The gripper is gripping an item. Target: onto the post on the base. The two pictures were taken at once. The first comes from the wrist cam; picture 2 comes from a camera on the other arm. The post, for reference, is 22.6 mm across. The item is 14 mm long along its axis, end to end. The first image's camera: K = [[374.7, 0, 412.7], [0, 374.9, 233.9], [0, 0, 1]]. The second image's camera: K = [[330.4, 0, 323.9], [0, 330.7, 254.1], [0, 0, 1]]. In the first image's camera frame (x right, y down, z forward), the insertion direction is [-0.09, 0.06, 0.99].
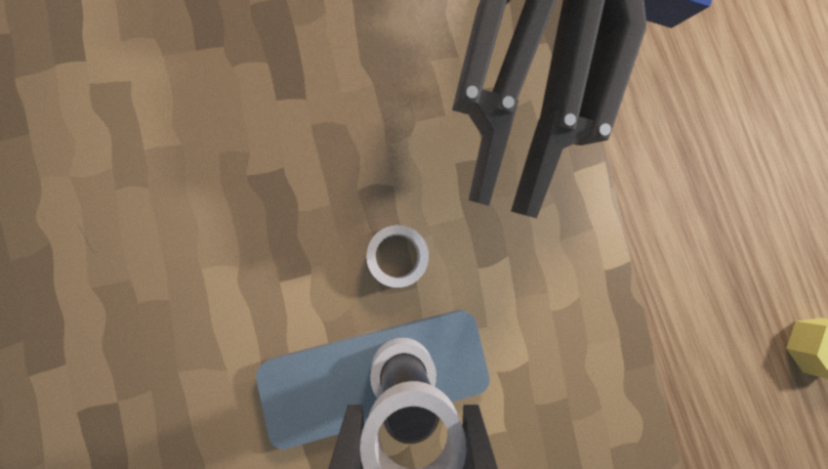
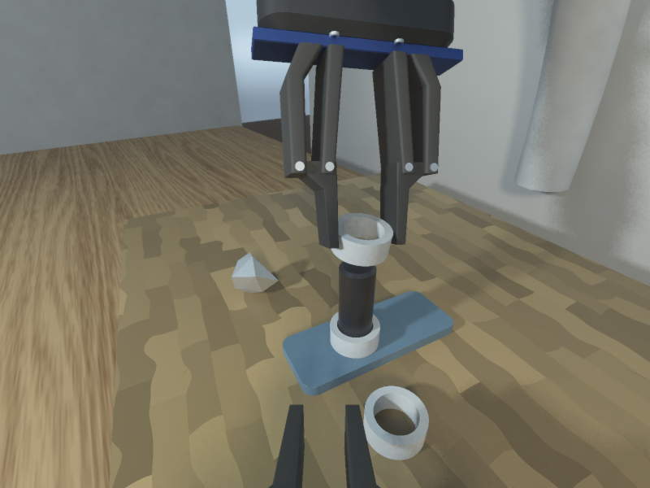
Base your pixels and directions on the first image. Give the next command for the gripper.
Swing the item's rear end 4 degrees right and 7 degrees away from the camera, pivoting on its leading end. Move the item 0.6 mm right. Then slide it straight on.
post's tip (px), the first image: (411, 416)
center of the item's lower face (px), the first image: (413, 431)
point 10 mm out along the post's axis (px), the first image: (414, 428)
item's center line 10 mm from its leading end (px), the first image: (413, 441)
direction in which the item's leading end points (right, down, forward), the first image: [0.00, 0.17, 0.99]
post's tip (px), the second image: (357, 265)
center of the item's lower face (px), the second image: (359, 248)
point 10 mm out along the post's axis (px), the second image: (358, 250)
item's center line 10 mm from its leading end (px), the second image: (362, 234)
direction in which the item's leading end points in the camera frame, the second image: [-0.10, 0.80, 0.59]
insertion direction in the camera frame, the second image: [0.01, 0.85, 0.52]
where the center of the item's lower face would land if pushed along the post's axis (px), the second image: (358, 264)
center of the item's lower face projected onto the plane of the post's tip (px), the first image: (410, 418)
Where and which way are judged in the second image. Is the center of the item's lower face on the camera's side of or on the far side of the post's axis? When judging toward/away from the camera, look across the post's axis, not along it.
far side
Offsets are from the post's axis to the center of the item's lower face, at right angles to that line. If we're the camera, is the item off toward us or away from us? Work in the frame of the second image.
away from us
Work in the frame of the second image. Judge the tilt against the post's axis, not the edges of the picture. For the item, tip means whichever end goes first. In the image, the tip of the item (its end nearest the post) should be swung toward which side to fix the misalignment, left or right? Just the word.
right
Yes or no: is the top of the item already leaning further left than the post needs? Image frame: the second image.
no
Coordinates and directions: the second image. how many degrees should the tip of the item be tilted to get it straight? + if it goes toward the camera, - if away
+4°
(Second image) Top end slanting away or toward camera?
toward
